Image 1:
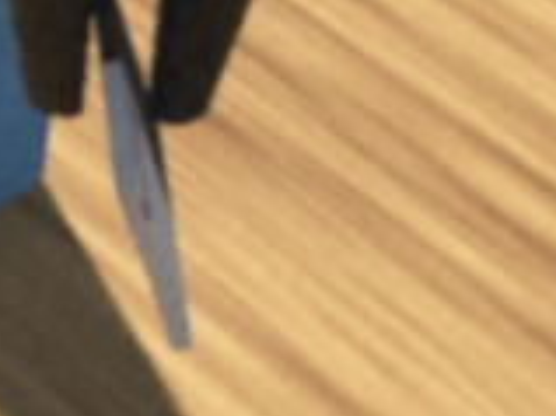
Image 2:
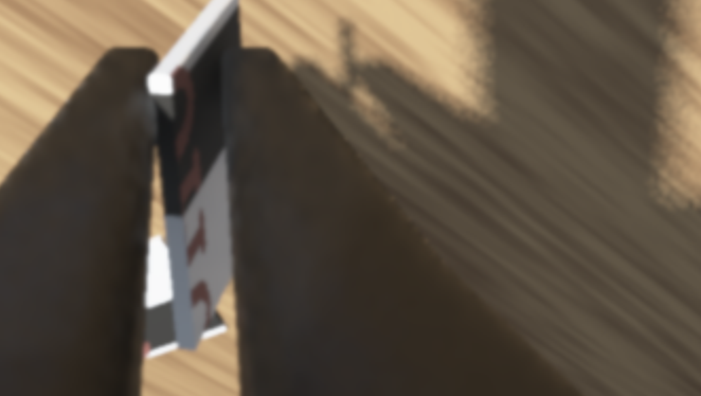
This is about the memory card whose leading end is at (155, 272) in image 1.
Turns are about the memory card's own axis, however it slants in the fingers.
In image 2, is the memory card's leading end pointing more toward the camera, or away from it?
away
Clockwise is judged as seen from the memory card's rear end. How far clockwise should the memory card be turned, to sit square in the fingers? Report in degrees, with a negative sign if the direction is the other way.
-17.8
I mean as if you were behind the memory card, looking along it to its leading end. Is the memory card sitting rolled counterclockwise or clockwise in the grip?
clockwise
